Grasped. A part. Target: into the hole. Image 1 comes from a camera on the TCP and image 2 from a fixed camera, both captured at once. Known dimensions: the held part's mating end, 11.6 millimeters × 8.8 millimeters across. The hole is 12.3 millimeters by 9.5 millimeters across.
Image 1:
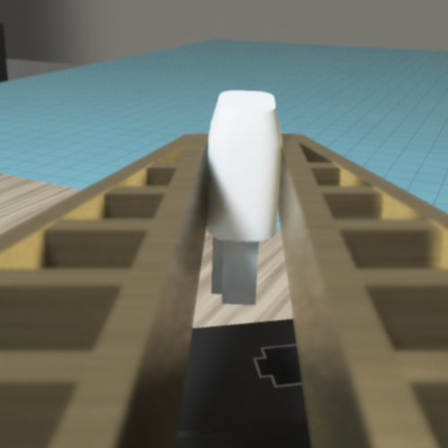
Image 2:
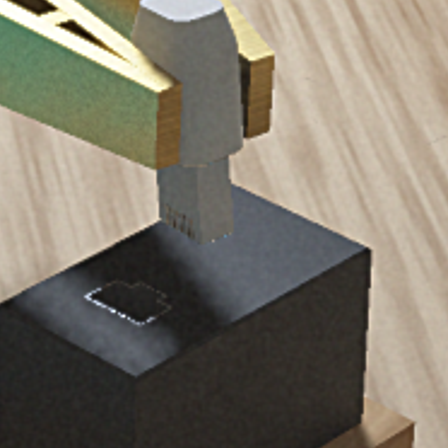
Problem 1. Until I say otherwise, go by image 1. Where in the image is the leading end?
(238, 288)

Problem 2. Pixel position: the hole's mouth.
(286, 364)

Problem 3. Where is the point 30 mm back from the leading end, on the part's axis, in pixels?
(244, 150)

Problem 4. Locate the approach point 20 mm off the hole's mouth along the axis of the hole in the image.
(289, 273)

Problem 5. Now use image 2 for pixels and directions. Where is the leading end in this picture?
(196, 227)

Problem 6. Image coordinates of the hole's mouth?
(128, 302)

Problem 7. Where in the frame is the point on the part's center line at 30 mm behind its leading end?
(185, 60)

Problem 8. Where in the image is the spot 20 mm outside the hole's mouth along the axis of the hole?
(129, 197)

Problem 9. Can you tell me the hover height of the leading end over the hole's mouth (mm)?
13.7 mm

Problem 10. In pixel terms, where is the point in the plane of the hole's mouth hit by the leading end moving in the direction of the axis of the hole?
(195, 299)

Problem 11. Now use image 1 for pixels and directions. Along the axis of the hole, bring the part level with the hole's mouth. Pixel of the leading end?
(238, 348)

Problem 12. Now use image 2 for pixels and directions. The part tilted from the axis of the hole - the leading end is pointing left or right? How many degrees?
right, 5°

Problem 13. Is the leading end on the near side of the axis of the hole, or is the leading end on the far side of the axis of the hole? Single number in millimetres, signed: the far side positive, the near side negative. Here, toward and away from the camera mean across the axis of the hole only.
1.4

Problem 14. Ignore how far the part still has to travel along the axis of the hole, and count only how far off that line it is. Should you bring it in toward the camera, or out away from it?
In toward the camera

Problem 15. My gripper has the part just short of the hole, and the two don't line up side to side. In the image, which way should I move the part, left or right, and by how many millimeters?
Left, 11.1 mm

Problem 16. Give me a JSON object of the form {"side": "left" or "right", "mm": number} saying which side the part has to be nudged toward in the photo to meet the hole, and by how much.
{"side": "left", "mm": 11.1}

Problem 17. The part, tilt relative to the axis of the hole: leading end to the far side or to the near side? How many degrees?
near side, 3°

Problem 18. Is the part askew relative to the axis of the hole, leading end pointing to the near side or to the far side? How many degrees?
near side, 3°

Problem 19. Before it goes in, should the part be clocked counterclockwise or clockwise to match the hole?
counterclockwise

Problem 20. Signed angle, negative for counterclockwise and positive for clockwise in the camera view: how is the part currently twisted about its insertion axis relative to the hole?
10°

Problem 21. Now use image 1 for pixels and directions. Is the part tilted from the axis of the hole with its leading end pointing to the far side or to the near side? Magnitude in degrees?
far side, 5°

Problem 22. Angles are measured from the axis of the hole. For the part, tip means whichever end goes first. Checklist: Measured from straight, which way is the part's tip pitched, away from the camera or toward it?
The tip is pitched 5° away from the camera.
